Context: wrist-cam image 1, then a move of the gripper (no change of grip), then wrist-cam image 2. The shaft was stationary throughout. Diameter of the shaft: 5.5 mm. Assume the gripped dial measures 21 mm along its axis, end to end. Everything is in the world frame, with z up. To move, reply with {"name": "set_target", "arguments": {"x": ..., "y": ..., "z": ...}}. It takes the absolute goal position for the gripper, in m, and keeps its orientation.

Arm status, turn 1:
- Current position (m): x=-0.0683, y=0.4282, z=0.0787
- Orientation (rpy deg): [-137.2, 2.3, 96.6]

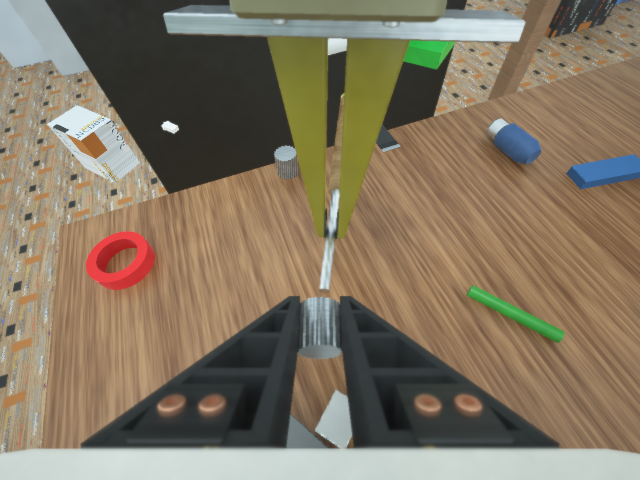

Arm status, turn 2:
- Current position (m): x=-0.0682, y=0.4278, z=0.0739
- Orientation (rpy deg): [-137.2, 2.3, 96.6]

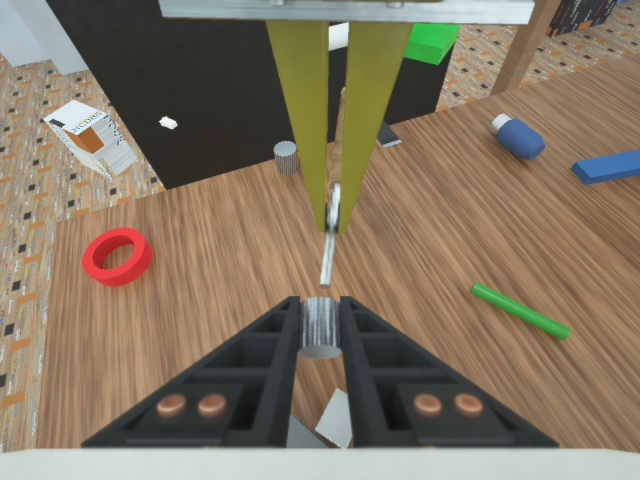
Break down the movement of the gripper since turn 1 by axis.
x=0.0001, y=-0.0004, z=-0.0048
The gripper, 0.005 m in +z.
{"name": "set_target", "arguments": {"x": -0.0682, "y": 0.4278, "z": 0.0789}}
